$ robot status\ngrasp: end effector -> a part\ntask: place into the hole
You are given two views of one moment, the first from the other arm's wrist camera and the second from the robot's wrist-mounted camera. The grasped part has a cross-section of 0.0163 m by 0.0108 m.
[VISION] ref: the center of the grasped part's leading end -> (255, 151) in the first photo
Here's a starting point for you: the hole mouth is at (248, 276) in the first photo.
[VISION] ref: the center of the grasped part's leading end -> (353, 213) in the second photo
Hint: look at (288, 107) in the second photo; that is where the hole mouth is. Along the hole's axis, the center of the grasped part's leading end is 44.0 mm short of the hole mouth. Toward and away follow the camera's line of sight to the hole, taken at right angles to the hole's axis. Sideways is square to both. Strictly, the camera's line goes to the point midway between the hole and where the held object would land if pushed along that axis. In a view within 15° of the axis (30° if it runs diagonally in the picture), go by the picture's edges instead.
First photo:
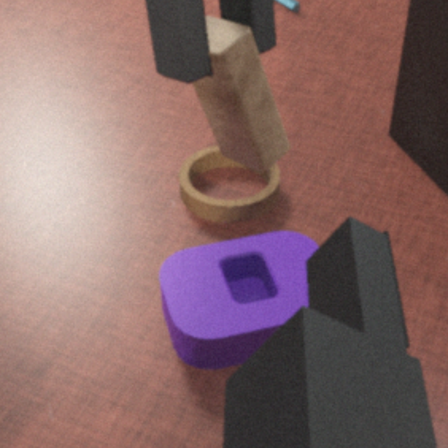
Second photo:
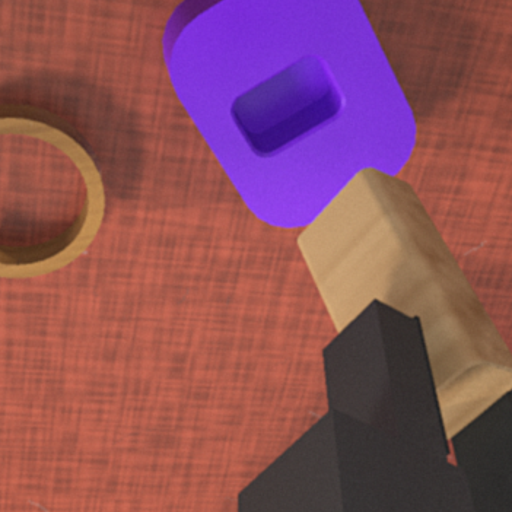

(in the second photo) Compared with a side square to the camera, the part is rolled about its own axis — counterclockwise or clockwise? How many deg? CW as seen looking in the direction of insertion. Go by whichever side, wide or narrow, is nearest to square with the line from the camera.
counterclockwise, 29 deg
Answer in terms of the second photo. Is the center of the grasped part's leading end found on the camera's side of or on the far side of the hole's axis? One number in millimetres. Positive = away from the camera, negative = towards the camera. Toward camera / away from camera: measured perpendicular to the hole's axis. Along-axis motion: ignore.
-0.9
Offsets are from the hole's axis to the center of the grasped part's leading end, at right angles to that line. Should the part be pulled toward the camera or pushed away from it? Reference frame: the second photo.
pushed
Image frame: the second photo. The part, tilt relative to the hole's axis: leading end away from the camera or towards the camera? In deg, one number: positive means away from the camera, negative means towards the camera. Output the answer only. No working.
-18
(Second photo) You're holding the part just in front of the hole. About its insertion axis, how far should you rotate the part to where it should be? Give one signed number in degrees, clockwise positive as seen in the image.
+28°
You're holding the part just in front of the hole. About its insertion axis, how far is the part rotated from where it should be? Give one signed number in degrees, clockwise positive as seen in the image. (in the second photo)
-28°
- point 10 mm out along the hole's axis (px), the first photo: (249, 251)
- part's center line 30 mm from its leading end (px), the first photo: (217, 51)
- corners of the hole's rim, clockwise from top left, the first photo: (218, 259), (260, 250), (281, 294), (236, 304)
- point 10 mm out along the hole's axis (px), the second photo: (300, 128)
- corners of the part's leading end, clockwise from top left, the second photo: (364, 162), (415, 184), (343, 259), (291, 241)
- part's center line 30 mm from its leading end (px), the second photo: (439, 377)
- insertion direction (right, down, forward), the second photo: [-0.15, -0.53, 0.84]
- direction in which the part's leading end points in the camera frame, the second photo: [-0.26, -0.73, 0.63]
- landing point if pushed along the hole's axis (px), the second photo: (288, 102)
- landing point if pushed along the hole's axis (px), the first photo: (252, 277)
